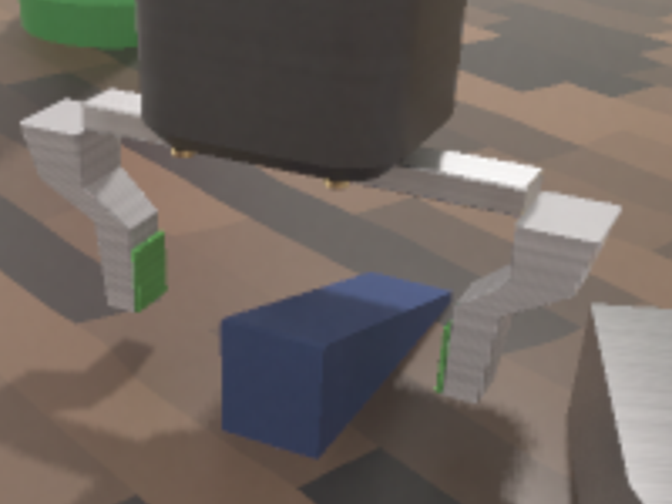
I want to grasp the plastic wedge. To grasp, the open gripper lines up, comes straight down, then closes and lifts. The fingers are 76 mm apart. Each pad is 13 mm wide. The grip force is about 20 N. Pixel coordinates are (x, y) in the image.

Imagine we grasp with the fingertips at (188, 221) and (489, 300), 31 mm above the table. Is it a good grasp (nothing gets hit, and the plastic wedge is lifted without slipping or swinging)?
No
